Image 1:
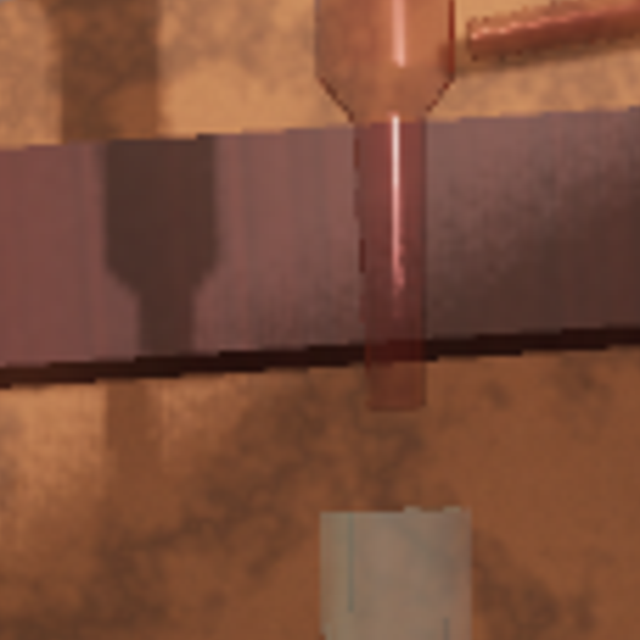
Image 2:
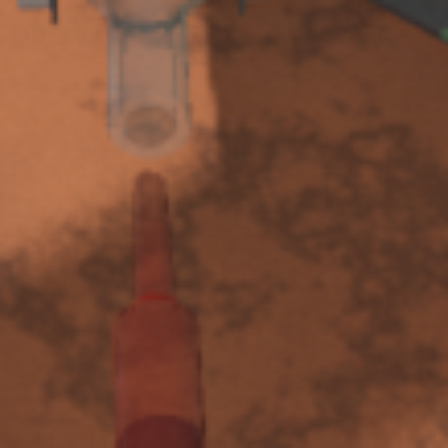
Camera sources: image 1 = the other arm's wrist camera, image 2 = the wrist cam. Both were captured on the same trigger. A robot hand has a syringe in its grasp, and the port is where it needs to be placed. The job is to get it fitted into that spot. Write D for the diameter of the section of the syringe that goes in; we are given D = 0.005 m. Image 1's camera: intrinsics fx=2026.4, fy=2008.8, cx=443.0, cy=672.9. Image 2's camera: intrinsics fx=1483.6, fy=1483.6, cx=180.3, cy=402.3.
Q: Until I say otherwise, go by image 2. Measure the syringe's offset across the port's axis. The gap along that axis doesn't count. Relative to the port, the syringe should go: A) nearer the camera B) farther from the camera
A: A
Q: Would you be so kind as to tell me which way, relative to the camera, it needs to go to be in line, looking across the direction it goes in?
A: Toward the camera
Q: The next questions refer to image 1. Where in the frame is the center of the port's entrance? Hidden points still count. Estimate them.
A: (395, 511)
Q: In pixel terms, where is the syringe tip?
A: (396, 407)
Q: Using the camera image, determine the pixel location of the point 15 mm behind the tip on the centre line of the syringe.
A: (389, 196)
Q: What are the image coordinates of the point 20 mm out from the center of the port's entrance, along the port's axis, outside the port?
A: (390, 227)
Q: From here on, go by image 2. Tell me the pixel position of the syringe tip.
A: (149, 183)
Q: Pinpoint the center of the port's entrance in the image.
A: (149, 127)
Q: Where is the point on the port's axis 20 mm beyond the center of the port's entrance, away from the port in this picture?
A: (152, 243)
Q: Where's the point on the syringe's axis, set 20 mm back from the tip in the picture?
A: (154, 305)
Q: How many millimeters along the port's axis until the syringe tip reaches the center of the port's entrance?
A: 7.5 mm
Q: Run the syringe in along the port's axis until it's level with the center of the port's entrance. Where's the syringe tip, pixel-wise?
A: (148, 141)
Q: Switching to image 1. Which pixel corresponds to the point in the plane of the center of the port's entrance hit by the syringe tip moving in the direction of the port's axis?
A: (397, 511)
